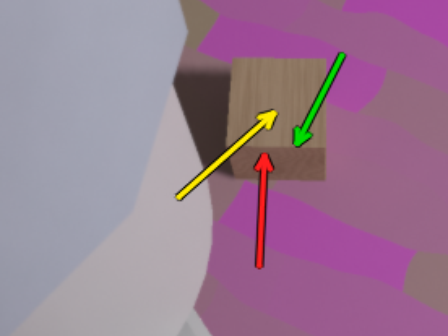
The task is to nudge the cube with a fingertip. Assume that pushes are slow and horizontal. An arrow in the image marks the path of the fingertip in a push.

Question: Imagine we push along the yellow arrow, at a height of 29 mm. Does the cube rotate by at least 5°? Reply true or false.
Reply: false
